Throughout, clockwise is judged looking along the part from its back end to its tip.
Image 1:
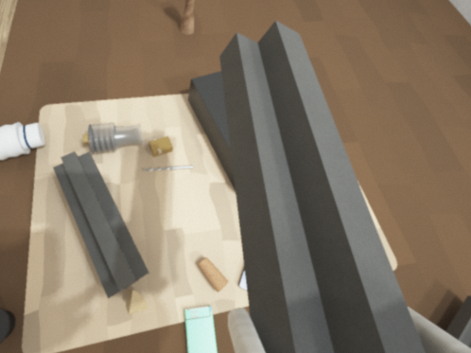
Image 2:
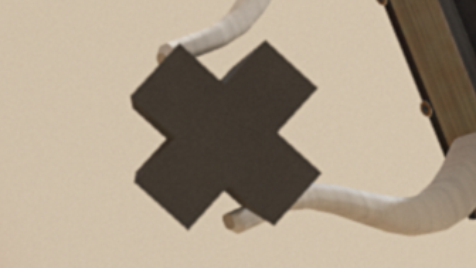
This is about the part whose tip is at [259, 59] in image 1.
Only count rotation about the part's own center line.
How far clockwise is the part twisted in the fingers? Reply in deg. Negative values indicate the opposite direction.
25

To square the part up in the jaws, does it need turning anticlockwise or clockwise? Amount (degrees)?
Anticlockwise, 25°
